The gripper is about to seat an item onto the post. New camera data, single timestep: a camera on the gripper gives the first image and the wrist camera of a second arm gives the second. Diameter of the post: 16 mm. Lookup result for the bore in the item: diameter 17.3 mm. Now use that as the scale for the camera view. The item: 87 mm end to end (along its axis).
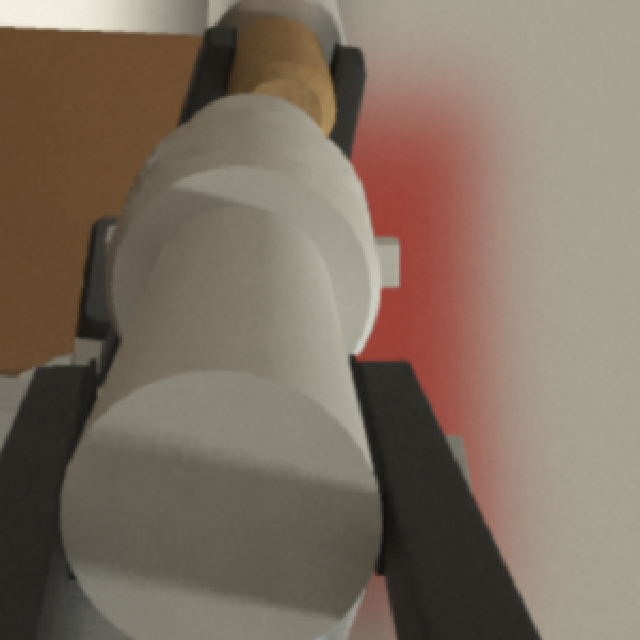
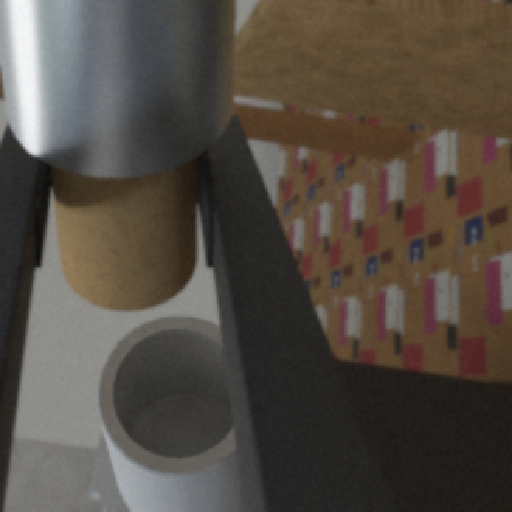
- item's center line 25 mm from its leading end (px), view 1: (245, 233)
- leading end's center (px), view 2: (177, 390)
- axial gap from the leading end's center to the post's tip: 25.8 mm

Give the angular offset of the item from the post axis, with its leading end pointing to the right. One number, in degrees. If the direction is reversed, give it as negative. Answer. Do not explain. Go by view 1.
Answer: 2

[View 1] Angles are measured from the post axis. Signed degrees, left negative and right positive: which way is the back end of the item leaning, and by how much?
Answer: -2°
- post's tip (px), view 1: (282, 116)
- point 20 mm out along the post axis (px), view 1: (288, 172)
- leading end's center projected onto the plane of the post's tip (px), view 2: (174, 254)
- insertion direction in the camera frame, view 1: [0.03, -0.36, 0.93]

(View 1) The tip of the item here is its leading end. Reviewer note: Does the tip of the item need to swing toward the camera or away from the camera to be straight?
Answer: The tip needs to swing 10° toward the camera.

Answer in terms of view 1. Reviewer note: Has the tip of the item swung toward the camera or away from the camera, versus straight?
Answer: The tip has swung 10° away from the camera.
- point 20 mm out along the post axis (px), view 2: (135, 373)
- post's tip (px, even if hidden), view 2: (129, 266)
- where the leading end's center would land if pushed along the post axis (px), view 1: (248, 101)

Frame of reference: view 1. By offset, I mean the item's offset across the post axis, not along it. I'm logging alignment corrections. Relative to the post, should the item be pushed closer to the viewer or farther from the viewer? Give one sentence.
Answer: It should be pushed farther from the viewer.
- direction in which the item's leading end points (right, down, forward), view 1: [0.07, -0.20, 0.98]
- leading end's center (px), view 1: (251, 174)
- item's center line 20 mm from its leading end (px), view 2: (187, 454)
